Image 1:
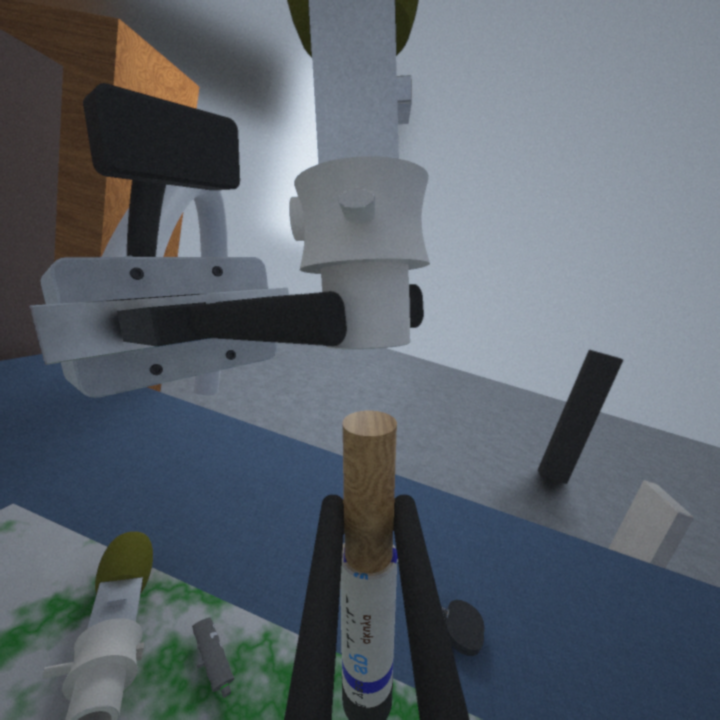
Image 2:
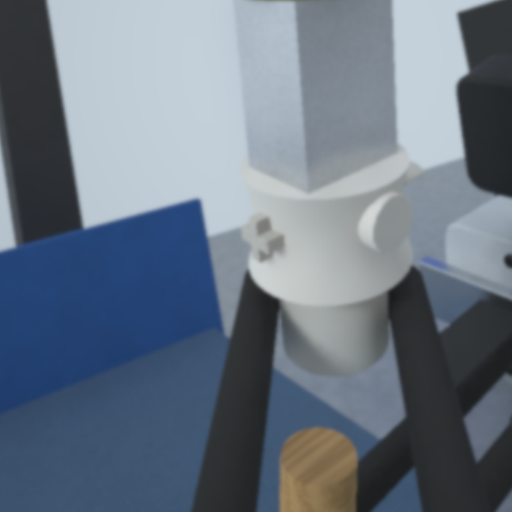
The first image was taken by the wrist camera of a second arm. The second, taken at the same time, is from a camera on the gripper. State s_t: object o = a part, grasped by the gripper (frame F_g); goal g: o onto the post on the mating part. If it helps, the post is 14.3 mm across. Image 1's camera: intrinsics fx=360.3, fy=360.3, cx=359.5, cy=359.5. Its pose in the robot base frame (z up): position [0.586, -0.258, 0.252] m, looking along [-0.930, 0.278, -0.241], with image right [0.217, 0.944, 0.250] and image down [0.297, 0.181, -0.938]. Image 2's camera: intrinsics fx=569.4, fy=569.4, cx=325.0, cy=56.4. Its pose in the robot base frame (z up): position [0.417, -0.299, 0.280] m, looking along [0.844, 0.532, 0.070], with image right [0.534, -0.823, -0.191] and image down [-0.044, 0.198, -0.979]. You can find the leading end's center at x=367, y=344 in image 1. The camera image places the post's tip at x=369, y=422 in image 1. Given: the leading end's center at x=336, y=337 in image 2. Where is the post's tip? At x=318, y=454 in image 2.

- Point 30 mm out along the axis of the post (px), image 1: x=370, y=308
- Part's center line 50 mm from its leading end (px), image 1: x=358, y=114
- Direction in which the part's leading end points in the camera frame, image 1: [0.04, 0.99, 0.14]
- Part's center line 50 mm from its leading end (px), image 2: x=319, y=80
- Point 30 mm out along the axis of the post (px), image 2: x=323, y=300
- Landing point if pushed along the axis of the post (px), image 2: x=332, y=448
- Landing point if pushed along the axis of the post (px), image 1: x=367, y=428

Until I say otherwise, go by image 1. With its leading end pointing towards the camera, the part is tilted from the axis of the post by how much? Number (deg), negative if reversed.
10

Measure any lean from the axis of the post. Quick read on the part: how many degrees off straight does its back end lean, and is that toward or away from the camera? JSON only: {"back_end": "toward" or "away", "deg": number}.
{"back_end": "away", "deg": 10}

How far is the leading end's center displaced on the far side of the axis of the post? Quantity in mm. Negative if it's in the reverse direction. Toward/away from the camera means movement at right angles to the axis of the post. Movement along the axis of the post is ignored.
-3.0

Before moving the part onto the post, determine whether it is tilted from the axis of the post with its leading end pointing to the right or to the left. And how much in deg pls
Right, 3°

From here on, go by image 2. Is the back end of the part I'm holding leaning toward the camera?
Yes.
